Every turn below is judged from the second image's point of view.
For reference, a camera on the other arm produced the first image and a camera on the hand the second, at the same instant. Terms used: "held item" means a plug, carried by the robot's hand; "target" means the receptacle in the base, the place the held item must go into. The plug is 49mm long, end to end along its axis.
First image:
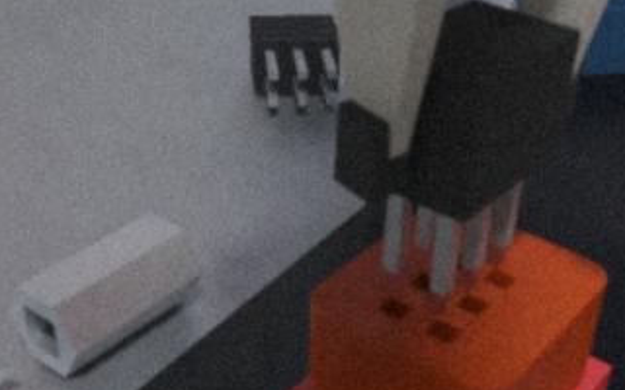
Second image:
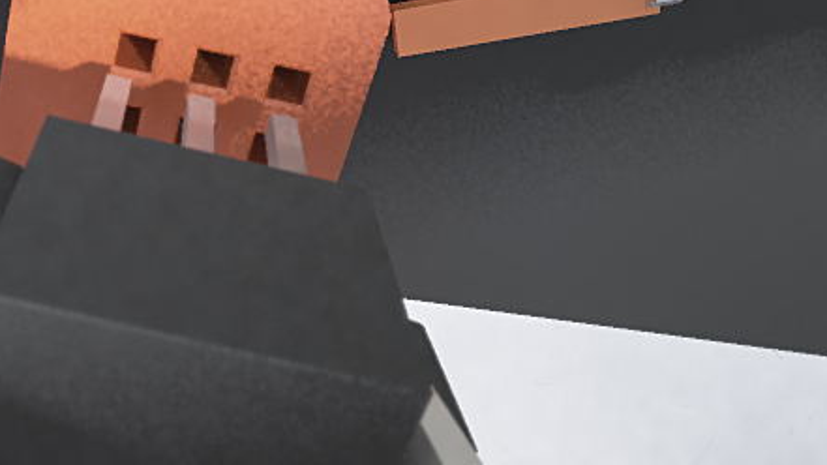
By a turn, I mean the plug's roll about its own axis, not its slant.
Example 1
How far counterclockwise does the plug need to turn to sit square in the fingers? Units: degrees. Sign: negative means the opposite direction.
-11

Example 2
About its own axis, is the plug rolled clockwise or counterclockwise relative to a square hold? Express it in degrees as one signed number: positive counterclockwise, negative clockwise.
11

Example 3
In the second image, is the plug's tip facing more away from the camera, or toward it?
away
